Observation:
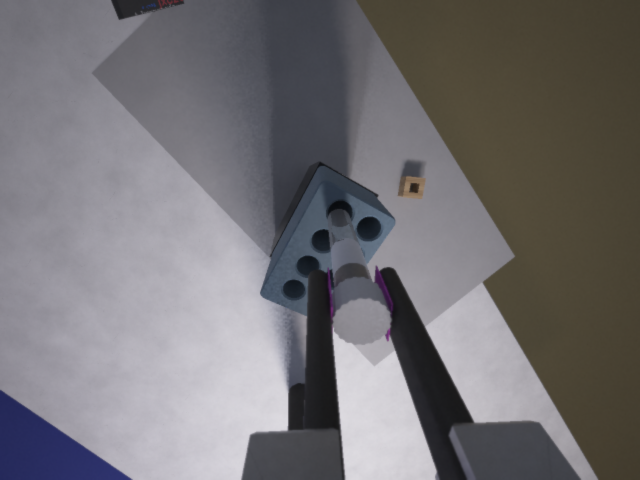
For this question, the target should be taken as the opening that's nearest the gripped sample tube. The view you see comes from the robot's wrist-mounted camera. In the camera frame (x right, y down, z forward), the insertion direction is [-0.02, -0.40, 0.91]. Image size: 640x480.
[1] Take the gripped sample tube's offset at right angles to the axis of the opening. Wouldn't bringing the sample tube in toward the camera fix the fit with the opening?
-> Yes
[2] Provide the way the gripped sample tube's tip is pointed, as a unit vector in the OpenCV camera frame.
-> [-0.01, -0.40, 0.92]
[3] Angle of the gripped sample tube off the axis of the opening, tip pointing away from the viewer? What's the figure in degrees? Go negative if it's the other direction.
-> 1
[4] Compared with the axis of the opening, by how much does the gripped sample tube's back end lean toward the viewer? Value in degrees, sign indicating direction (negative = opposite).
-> 1
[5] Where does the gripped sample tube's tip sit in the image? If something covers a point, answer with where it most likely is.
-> [338, 219]
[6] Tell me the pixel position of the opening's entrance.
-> [340, 213]
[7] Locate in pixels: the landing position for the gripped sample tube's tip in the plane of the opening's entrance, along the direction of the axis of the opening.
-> [338, 218]
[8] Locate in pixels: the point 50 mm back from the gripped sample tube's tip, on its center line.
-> [344, 246]
